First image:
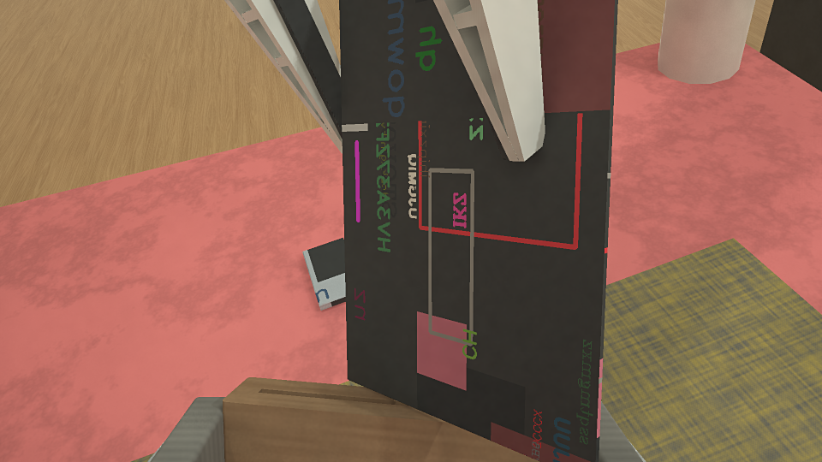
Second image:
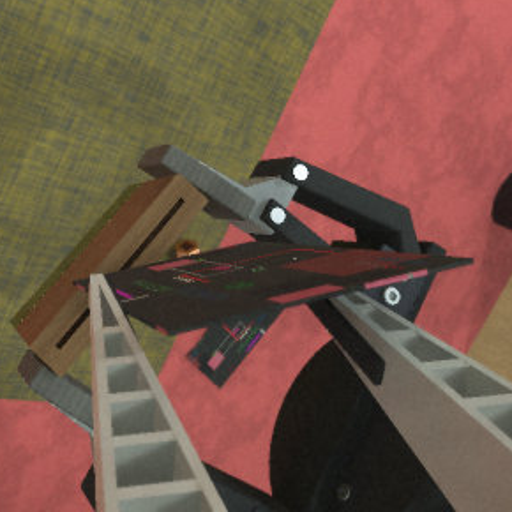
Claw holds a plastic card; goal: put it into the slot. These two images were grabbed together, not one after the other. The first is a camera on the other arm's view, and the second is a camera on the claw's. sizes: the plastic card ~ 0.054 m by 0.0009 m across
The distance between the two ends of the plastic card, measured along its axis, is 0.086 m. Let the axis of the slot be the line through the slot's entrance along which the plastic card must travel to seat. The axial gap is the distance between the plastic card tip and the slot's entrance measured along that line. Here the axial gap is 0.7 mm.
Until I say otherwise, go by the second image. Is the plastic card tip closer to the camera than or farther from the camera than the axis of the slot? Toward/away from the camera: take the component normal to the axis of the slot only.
farther
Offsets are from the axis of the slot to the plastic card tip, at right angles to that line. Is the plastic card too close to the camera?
No.
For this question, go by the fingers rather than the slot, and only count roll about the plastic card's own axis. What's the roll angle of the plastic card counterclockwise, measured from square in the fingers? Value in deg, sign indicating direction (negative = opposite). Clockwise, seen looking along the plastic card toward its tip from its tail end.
8
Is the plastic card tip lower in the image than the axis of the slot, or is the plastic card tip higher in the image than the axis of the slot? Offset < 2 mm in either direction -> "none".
higher
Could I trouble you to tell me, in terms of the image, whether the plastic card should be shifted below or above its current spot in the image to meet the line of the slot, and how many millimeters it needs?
Below, 4.5 mm
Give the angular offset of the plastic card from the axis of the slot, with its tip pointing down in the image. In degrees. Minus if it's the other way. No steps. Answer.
-1
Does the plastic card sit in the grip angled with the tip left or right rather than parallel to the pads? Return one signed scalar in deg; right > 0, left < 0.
1
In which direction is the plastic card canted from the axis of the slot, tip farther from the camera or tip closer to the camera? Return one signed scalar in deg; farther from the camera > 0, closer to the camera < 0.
1
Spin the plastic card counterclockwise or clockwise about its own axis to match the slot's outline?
counterclockwise
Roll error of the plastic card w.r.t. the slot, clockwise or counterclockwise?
clockwise
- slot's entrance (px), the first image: [399, 403]
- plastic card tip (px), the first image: [449, 422]
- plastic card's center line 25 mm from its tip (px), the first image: [450, 279]
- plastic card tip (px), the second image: [164, 262]
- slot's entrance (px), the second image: [122, 271]
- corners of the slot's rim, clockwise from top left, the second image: [179, 198], [183, 203], [61, 348], [56, 343]
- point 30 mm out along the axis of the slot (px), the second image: [154, 278]
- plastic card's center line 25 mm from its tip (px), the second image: [195, 268]
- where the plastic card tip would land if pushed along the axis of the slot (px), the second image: [163, 262]
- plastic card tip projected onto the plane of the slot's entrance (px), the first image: [449, 426]
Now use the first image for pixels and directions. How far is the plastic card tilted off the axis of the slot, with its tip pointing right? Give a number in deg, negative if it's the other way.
1
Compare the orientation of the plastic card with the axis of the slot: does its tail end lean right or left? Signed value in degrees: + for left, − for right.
1
